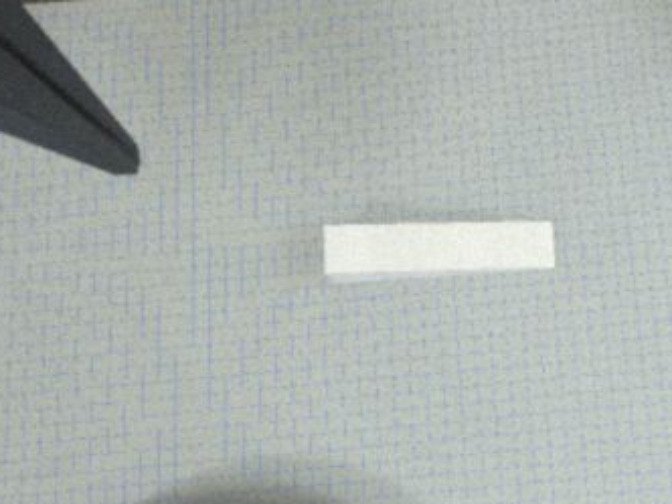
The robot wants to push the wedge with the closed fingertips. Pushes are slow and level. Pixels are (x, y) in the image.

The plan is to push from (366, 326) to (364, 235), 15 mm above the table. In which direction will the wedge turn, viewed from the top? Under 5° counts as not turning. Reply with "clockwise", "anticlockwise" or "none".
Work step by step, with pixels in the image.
In the image, it goes mostly up.
The center of mass is at (415, 251). Projected to the push's height, it's at (412, 246).
The push's line passes left of the center of mass.
Pushing up, left of the center of mass, turns it clockwise.
Answer: clockwise
